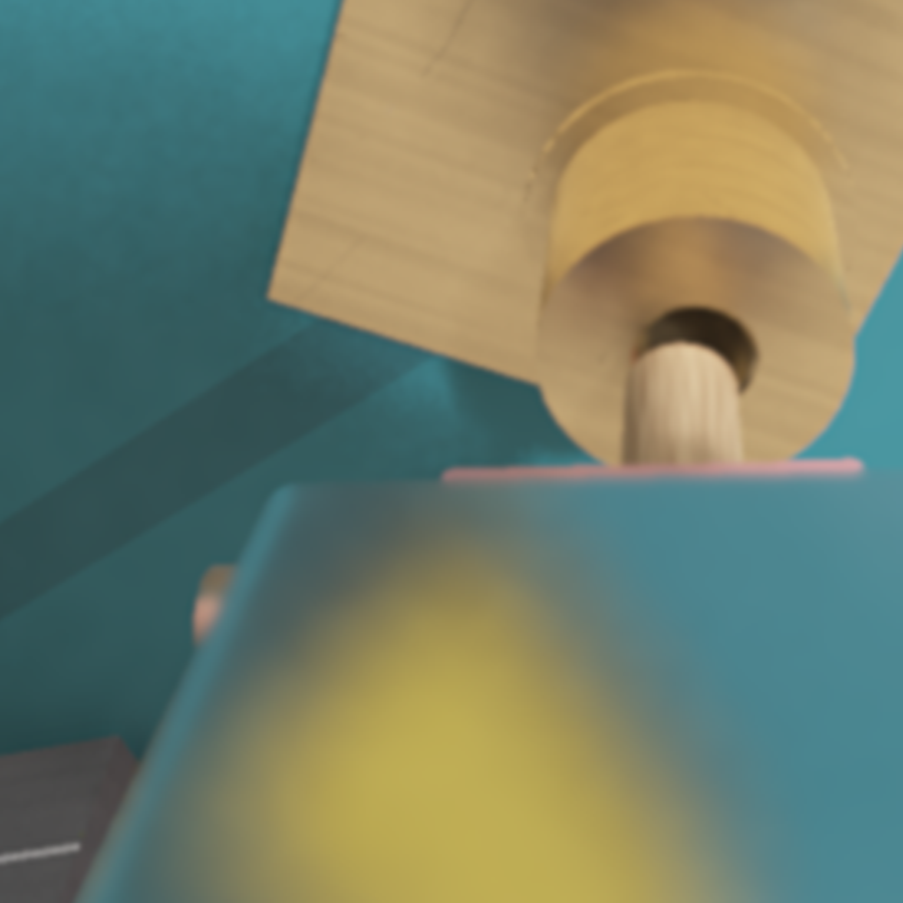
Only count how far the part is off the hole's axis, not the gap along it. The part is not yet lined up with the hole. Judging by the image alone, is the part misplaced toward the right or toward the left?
Toward the left
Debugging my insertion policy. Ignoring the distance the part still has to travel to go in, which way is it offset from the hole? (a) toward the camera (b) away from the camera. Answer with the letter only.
b
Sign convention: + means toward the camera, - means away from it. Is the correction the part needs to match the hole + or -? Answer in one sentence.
The correction is +.
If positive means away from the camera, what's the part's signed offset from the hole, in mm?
+0.8 mm
